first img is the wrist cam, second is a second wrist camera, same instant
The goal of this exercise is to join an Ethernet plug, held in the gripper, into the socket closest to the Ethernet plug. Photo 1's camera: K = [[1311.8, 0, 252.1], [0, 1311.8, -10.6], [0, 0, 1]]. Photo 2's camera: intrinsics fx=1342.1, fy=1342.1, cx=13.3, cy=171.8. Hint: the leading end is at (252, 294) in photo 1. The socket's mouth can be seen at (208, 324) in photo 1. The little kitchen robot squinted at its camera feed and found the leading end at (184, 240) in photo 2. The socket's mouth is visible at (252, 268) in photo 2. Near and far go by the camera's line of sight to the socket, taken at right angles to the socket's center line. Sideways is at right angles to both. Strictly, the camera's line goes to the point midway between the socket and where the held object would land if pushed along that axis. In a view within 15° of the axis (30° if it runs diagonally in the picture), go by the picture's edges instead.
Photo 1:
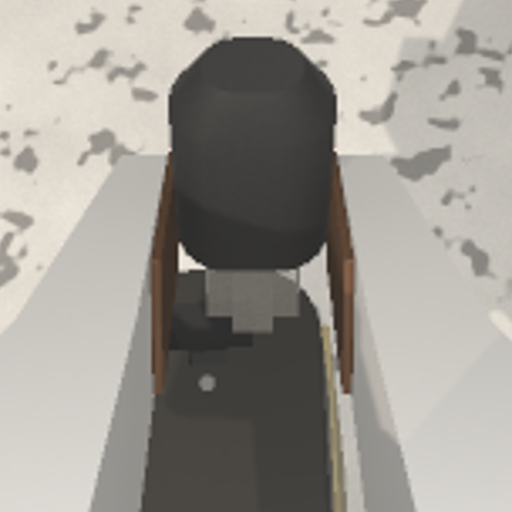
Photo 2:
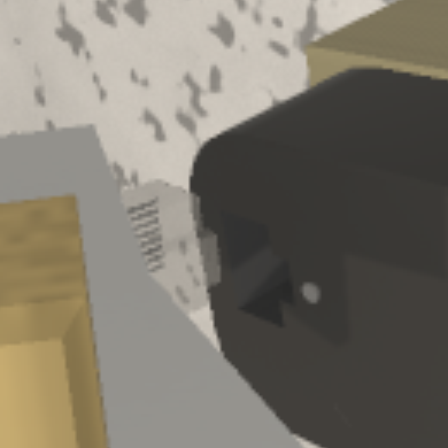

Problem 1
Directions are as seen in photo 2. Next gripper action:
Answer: Swing the Ethernet plug's back end 6° toward the bottom of the picture, pivoting on its leading end. Shift the Ethernet plug 5.7 mm toward the bottom of the picture and 3.6 mm away from the viewer. Then guide it straight in.
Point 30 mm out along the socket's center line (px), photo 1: (177, 207)
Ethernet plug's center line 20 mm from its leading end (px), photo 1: (252, 205)
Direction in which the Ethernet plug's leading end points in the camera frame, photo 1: [0.00, 0.70, 0.72]
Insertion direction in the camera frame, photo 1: [0.09, 0.65, 0.75]
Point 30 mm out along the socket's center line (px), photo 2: (16, 405)
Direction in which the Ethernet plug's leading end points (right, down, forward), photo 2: [0.85, -0.29, 0.44]
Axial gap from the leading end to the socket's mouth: 7.6 mm
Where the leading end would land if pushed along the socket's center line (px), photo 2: (241, 210)
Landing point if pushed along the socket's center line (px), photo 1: (257, 321)
